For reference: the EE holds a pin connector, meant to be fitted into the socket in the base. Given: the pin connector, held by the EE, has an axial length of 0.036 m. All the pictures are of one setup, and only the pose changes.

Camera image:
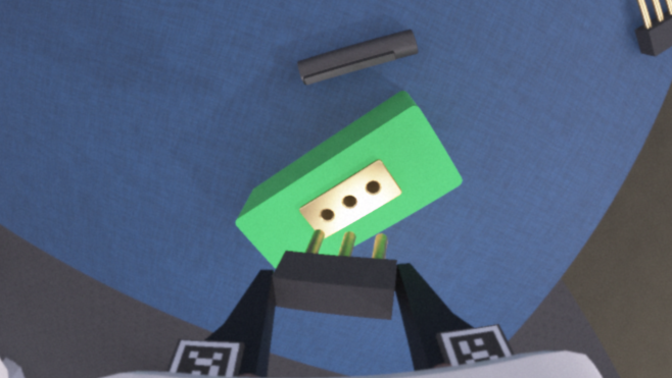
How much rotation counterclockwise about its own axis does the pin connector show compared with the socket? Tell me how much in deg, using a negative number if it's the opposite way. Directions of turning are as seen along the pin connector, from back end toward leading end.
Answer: -34
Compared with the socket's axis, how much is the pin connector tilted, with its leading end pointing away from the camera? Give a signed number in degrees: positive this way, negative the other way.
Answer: 0
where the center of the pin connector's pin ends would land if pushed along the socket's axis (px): [350, 207]

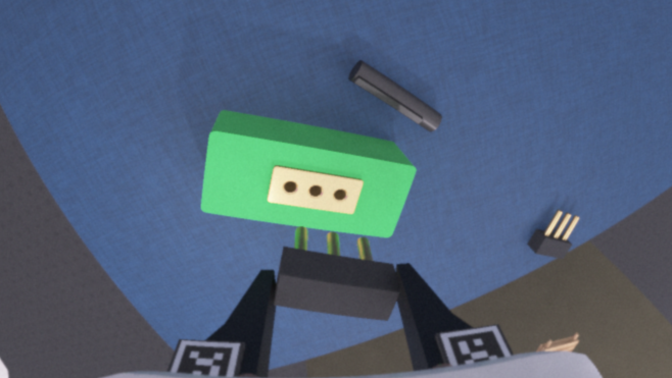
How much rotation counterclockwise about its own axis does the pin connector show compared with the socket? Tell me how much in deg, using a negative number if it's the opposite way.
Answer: +1
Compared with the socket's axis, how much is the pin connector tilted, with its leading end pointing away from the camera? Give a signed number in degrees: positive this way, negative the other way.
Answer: +4
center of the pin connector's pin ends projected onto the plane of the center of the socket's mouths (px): [320, 192]

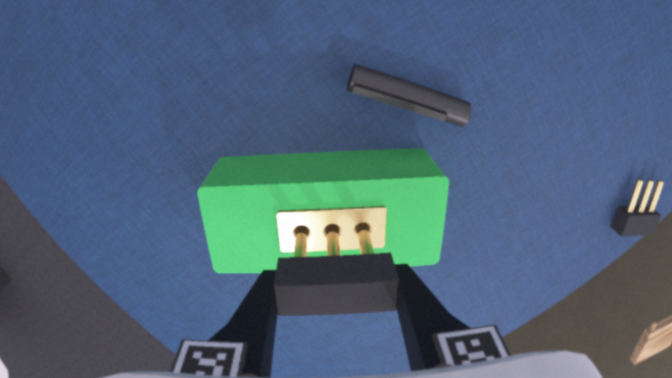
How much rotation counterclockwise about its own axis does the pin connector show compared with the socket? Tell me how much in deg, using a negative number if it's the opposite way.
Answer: 0
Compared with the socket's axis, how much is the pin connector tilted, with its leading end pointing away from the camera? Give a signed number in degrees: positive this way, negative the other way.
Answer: 0
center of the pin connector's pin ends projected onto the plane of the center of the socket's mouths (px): [332, 231]
